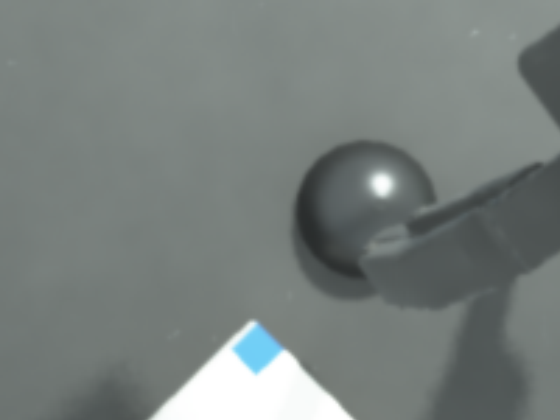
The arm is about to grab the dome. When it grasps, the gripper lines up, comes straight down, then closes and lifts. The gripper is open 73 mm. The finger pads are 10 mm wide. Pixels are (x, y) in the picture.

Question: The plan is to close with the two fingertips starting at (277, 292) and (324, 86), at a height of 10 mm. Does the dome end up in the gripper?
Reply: No.
